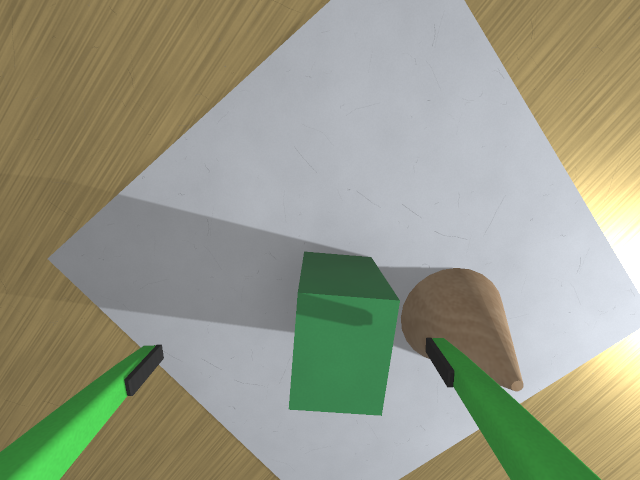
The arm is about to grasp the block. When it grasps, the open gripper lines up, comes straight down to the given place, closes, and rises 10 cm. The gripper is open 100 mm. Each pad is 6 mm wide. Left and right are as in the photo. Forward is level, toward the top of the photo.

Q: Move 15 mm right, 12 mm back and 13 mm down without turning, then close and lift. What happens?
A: It's held firmly, and lifts cleanly.

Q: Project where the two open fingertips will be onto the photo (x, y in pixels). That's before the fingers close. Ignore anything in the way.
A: [215, 357] and [446, 351]

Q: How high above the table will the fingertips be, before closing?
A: 59 mm
